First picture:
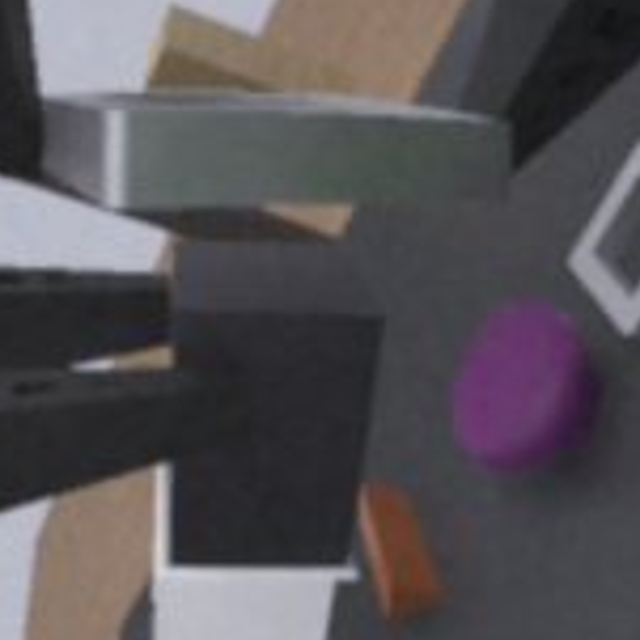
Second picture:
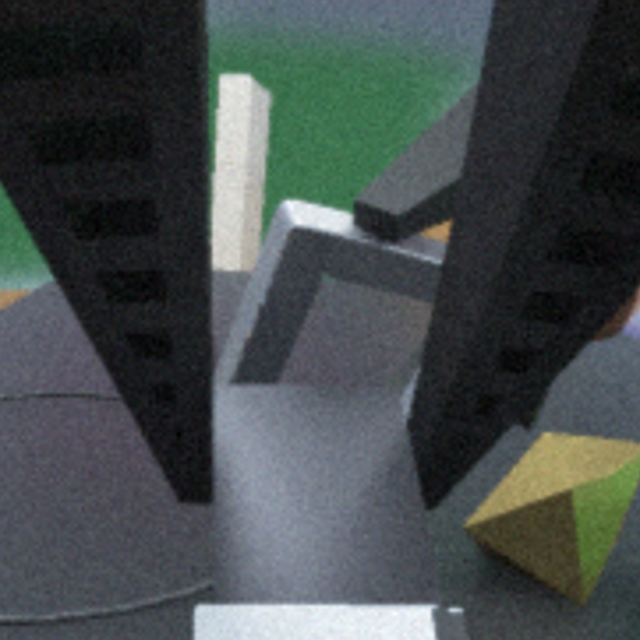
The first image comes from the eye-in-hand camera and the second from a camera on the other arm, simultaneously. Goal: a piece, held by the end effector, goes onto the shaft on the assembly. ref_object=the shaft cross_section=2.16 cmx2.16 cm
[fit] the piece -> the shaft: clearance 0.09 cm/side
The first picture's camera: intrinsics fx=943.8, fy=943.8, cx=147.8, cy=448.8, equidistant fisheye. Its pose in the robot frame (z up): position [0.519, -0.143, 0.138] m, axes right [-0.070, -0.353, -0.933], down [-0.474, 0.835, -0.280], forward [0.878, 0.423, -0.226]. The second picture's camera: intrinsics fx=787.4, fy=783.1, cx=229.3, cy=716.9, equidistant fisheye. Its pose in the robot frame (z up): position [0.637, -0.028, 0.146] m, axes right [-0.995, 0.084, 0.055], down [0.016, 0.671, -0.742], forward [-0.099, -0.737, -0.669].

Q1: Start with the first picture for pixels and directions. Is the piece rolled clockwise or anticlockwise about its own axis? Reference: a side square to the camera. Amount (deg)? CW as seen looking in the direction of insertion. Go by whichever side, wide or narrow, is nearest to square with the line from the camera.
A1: Anticlockwise, 22 degrees
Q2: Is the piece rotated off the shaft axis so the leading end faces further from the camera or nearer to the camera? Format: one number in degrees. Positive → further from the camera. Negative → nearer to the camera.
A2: -8
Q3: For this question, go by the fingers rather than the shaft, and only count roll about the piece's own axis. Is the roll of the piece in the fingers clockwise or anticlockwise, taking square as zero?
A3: Anticlockwise
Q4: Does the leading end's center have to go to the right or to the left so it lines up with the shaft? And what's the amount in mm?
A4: Right, 3 mm
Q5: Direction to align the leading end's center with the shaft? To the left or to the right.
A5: Right
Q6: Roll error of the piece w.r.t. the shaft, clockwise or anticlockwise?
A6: Anticlockwise
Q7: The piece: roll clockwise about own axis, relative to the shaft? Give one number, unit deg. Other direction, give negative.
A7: -17
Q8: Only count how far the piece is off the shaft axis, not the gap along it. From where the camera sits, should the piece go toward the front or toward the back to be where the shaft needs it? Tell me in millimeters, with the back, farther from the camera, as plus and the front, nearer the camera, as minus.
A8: +11 mm
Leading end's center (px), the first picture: (247,176)
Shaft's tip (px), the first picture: (270,273)
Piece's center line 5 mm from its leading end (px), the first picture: (248,124)
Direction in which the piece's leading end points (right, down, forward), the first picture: [-0.01, 0.91, 0.40]
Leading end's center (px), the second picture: (371,364)
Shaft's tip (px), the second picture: (301,451)
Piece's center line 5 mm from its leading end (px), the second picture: (362,343)
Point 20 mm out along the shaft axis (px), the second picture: (293,359)
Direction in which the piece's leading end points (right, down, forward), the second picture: [0.14, 0.88, -0.45]
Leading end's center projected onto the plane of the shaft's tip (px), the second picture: (385,429)
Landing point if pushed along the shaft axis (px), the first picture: (240,309)
